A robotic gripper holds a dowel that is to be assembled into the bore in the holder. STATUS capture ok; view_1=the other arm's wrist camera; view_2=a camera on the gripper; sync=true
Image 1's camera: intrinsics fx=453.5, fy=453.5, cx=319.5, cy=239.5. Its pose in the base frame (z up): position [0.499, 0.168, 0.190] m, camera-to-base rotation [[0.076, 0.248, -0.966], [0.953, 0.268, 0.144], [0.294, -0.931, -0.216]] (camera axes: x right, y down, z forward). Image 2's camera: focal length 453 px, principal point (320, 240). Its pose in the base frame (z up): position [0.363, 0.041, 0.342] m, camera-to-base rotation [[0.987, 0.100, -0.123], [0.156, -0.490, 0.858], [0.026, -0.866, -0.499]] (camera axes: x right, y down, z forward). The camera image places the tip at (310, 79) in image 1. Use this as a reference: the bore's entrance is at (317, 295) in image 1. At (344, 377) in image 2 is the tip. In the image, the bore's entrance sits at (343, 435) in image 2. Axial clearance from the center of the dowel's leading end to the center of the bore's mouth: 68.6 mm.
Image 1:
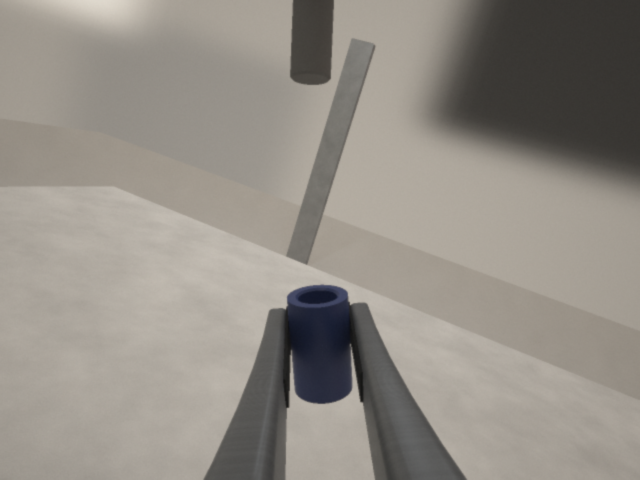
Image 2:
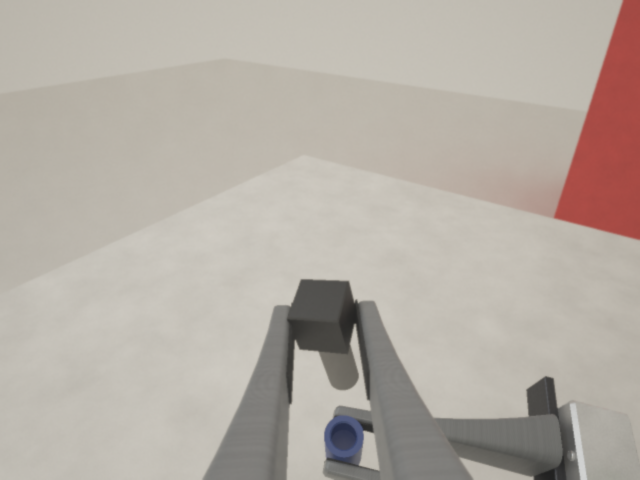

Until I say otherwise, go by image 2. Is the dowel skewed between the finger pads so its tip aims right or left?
right
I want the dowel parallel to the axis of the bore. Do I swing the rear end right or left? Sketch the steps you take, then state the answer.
Tip at (344, 377)
30 mm back along its center line: (329, 332)
If it were straight, that would be at (344, 342)
The difference has a component of 15.4 px left
At about 2.83 px/mm, that's 15.4 / 2.83 = 5.4 mm
Its rear end leans asin(5.4 / 30) = 10° that way, so its tip points right
Answer: right
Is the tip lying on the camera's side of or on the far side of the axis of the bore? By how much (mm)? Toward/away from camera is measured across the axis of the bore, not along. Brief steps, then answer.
Image 2: tip at (344, 377), bore at (343, 435)
Image 1: tip at (310, 79), bore at (317, 295)
Let g be the gap along the axis, d the offset away from image 2's camera, and s the offset to the right in image 2
s ≈ -0.3 mm
In image 2 it looks 21.5 mm out along the axis: 0.28 g + 0.96 d = 21.5
In image 1 it looks 64.2 mm out along the axis: 0.93 g + 0.06 d - 0.36 s = 64.2
Solving: g = 68.8 mm, d = 2.3 mm
Answer: 2.3 mm to the far side
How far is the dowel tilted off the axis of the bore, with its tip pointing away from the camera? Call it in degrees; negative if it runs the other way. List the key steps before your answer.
If it were straight, the dowel would be seen about 23° from end-on
It's seen about 32° from end-on
Its rear end leans 32 - 23 = 9° away from the camera, so its tip points towards the camera
Answer: -9
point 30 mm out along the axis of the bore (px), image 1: (311, 207)
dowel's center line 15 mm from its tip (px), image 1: (312, 28)
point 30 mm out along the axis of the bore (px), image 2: (344, 415)
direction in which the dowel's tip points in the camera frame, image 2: [0.21, 0.73, 0.65]
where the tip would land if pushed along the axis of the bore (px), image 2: (343, 431)
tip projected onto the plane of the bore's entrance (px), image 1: (324, 294)
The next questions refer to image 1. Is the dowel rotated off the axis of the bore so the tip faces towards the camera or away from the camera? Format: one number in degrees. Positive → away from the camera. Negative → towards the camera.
-12
